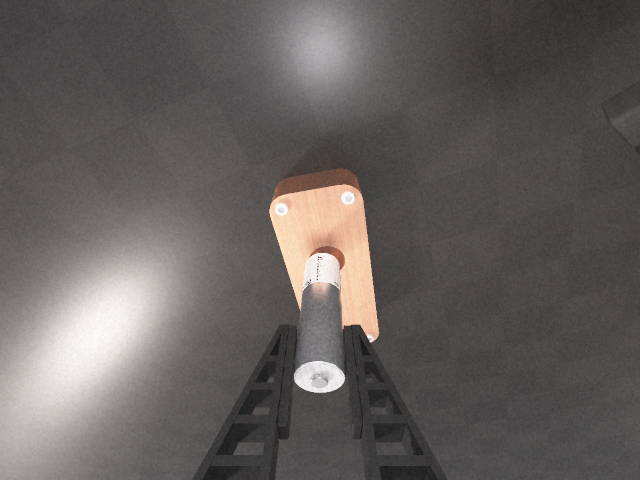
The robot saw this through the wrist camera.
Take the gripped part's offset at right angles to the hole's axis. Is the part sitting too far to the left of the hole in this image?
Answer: Yes
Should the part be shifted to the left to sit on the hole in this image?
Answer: No
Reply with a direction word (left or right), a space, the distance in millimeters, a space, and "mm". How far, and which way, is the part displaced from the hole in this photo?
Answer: left 1.9 mm
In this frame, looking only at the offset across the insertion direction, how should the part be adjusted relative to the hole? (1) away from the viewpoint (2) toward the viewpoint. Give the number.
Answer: 1
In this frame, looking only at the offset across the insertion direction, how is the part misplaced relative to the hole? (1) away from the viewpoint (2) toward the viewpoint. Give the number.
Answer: 2
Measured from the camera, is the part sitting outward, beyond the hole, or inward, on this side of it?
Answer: Inward
